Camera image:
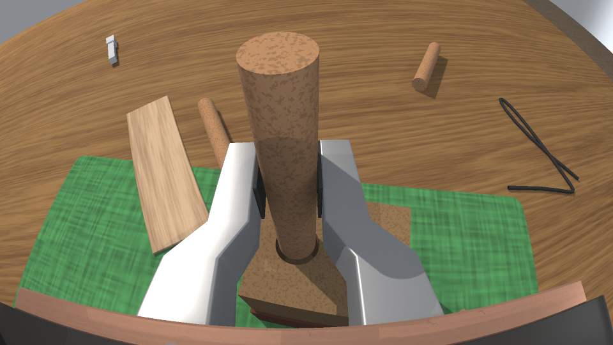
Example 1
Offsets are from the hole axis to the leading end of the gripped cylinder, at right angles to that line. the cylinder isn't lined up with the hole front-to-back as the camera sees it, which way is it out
back, away from the camera
